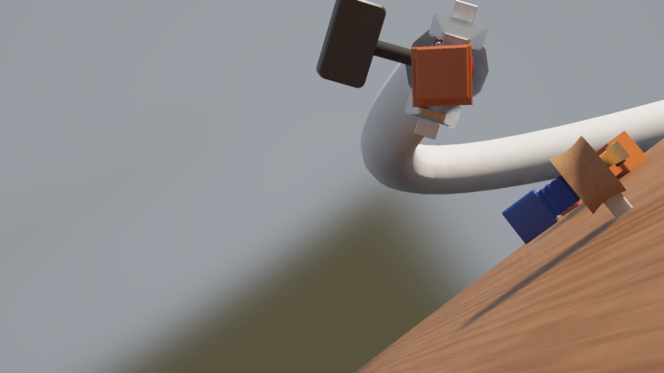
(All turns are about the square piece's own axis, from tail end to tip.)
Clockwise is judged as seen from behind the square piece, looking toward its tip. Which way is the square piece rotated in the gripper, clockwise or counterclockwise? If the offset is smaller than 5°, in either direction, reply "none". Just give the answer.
Clockwise
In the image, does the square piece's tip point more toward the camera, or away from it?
Toward
